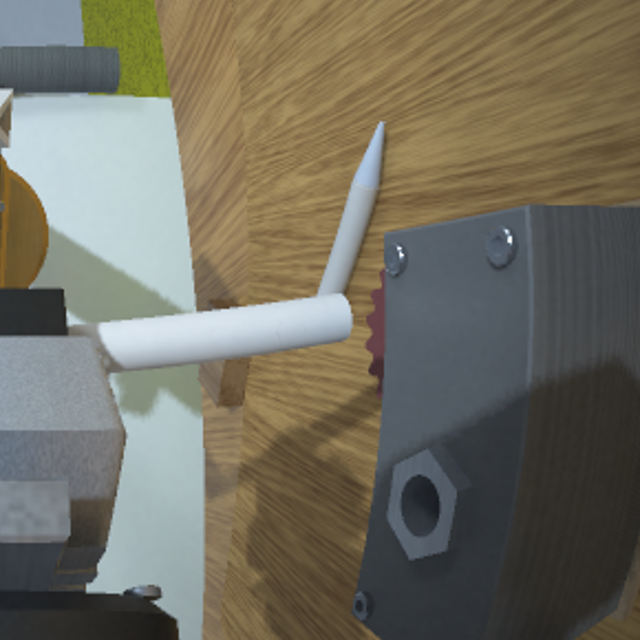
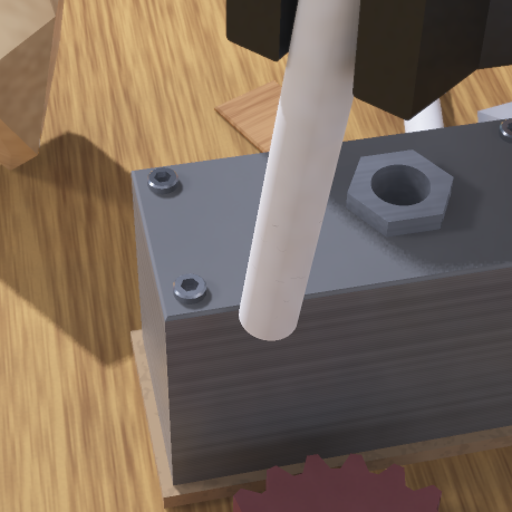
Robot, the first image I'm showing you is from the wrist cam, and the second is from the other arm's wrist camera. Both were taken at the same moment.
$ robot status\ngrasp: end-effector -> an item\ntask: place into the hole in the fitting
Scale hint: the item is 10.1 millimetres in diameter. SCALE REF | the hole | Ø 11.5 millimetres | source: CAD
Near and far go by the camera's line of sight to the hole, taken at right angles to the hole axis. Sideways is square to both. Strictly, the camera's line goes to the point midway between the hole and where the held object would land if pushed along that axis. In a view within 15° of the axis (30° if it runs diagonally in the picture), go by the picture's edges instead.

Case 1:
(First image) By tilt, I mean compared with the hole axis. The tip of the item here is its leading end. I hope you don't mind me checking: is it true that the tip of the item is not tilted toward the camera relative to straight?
No

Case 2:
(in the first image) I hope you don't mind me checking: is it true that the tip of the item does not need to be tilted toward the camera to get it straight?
Yes

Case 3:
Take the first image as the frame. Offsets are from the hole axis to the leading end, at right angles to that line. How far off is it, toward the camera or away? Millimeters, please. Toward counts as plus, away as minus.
-19.6 mm

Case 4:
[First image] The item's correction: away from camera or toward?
Toward the camera.

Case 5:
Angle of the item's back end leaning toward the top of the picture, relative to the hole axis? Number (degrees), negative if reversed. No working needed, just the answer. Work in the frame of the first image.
-3.7

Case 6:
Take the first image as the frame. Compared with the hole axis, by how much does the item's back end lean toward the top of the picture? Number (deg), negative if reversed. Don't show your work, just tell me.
-3.7

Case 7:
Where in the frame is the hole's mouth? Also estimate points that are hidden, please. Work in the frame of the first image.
[419, 506]

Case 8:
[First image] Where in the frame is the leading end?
[340, 317]

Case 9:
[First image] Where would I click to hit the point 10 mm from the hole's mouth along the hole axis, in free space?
[375, 517]

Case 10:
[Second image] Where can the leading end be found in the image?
[268, 316]

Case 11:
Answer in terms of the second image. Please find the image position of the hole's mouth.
[400, 184]

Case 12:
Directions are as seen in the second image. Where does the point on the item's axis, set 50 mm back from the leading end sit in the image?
[314, 106]

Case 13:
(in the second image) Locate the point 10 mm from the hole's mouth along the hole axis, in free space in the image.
[405, 145]

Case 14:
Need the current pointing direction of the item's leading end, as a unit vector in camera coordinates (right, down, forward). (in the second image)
[-0.11, 0.67, 0.74]

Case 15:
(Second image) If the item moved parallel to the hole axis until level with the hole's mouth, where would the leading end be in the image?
[268, 323]

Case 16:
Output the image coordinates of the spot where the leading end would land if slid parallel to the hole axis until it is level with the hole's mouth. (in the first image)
[347, 316]
